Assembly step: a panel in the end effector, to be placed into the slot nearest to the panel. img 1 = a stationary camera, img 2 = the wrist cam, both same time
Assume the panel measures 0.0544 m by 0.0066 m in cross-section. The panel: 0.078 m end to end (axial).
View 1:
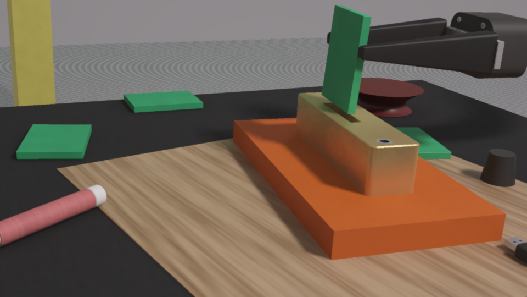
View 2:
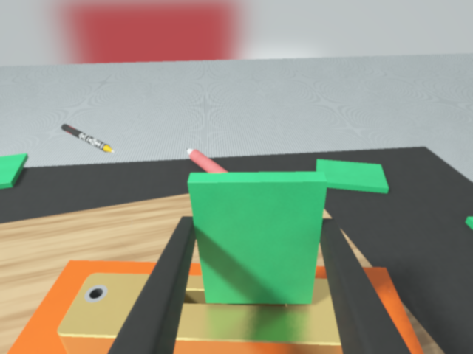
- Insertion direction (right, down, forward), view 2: [0.01, 0.87, 0.50]
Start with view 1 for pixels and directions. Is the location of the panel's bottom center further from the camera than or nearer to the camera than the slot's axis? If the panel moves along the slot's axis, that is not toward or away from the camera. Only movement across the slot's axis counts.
Further
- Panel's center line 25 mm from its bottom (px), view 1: (342, 75)
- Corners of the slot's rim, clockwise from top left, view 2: (182, 289), (284, 292), (285, 305), (178, 302)
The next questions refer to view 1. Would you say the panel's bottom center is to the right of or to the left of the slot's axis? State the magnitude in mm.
3.8 mm left
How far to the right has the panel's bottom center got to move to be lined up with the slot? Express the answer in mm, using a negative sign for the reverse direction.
3.8
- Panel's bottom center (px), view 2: (258, 298)
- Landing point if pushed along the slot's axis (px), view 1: (337, 107)
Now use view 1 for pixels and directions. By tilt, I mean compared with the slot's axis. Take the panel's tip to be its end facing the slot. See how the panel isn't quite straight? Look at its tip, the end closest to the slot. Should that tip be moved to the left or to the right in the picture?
Right
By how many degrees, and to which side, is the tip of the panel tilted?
4° to the left
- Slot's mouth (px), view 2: (232, 297)
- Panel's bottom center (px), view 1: (337, 104)
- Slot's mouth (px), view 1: (341, 112)
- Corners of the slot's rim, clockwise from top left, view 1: (323, 103), (332, 102), (361, 121), (351, 122)
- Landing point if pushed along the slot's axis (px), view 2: (258, 301)
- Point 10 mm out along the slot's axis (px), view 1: (342, 100)
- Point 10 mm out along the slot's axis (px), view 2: (232, 284)
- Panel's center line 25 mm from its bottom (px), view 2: (257, 266)
